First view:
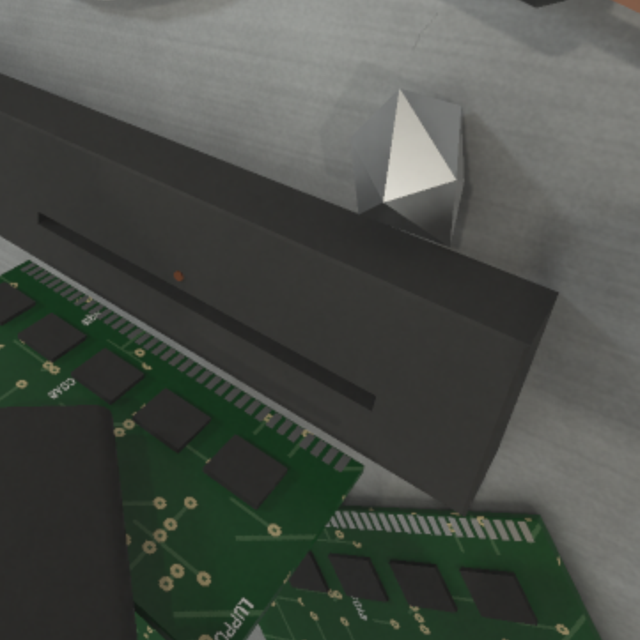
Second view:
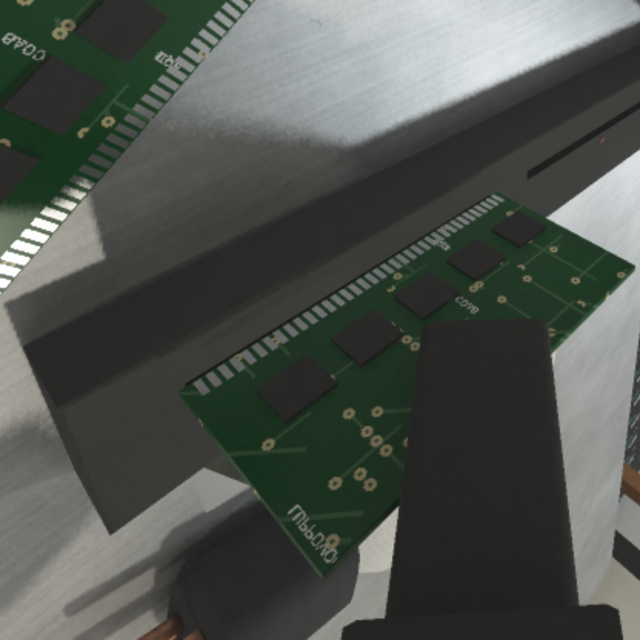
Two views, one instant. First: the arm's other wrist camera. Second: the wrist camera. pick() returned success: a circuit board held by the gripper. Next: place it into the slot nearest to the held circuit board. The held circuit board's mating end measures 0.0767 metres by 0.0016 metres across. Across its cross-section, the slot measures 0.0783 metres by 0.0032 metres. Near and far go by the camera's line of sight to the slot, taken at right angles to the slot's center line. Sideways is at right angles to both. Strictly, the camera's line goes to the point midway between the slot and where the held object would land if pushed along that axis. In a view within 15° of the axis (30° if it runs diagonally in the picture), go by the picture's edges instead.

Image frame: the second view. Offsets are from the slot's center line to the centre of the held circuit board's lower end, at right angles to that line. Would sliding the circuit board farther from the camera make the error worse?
No
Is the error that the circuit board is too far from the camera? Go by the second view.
No
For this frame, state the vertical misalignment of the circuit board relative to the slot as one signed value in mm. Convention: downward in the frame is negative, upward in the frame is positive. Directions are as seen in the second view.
+0.8 mm
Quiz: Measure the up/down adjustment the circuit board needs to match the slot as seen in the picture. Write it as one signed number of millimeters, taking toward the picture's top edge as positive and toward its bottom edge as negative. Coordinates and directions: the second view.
-0.8 mm
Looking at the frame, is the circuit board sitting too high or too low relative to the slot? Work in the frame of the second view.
Too high
